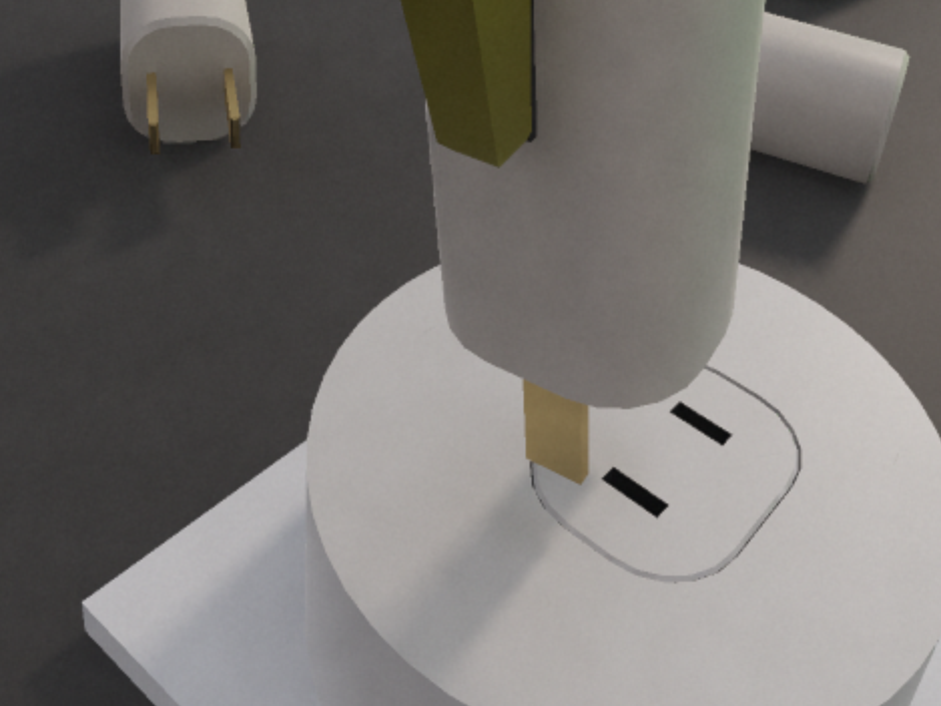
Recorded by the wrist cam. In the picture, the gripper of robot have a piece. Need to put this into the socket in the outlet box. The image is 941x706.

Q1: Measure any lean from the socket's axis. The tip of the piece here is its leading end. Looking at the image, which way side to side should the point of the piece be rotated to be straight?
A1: Left
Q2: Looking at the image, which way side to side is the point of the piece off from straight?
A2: Right
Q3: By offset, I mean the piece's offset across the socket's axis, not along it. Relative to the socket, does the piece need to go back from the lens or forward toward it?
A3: Back from the lens, 2.2 mm.
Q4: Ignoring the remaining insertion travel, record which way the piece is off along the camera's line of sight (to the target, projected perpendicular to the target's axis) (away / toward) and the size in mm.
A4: Toward, 2.2 mm
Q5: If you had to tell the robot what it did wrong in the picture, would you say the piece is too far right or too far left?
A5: I'd say it's too far left.
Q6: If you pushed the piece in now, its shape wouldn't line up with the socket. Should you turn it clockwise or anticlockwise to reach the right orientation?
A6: Turn it clockwise.
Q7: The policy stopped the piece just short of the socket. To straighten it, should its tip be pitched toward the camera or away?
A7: Its tip should be pitched toward the camera.
